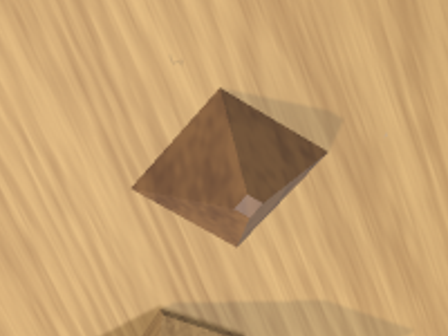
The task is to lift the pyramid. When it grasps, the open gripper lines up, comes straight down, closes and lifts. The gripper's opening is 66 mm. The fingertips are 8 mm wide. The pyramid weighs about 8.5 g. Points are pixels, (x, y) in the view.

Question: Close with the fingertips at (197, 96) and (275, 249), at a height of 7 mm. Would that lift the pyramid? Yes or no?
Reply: No
